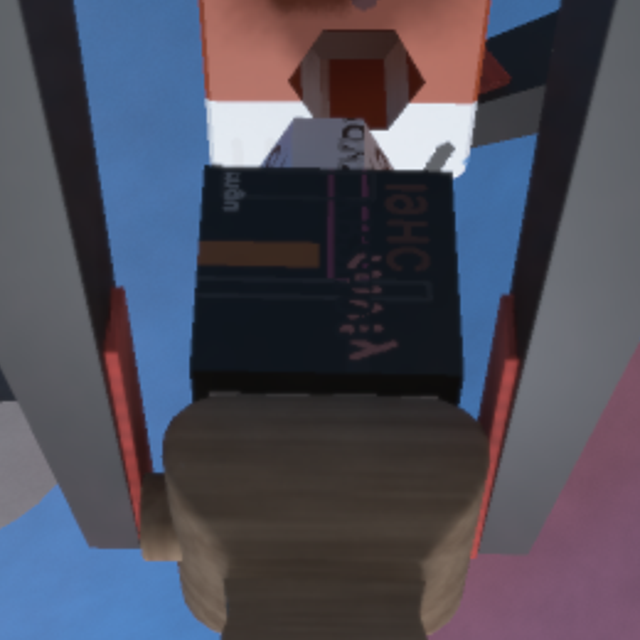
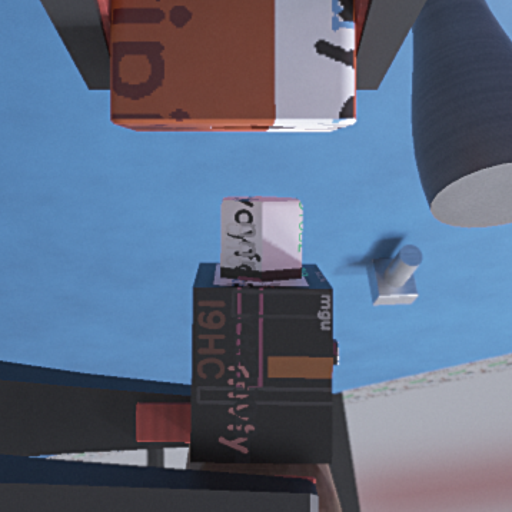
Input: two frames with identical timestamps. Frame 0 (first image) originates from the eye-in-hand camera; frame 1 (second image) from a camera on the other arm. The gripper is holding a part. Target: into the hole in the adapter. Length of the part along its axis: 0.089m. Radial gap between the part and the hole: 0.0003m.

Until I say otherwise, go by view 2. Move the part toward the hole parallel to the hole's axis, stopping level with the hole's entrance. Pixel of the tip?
x=260, y=128

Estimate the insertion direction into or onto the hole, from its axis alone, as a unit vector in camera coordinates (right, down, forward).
[0.00, -1.00, 0.05]

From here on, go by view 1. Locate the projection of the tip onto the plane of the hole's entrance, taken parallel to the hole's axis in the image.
x=325, y=91

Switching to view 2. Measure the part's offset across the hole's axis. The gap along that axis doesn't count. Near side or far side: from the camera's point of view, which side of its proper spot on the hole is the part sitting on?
Far side

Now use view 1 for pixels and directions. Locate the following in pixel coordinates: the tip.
x=327, y=164

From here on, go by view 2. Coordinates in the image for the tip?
x=260, y=198

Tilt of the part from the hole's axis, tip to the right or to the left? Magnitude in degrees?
right, 1 degree

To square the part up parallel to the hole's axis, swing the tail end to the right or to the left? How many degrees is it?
right, 1 degree

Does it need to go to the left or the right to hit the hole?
left

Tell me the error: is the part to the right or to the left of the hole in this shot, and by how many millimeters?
To the right, 1.4 millimeters

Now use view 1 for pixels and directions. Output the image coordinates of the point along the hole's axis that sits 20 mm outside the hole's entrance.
x=361, y=199

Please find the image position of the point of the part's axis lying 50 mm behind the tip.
x=324, y=513

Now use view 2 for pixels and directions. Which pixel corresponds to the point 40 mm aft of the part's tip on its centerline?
x=258, y=425

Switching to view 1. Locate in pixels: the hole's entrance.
x=356, y=81

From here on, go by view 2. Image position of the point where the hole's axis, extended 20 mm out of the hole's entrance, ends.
x=252, y=243

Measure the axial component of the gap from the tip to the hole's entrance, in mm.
12.6 mm

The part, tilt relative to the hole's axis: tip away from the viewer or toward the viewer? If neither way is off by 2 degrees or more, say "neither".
neither

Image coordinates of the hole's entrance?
x=252, y=127

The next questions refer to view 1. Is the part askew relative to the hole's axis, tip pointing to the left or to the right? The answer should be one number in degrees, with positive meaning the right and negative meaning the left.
1

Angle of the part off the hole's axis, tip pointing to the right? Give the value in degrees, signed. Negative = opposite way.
1
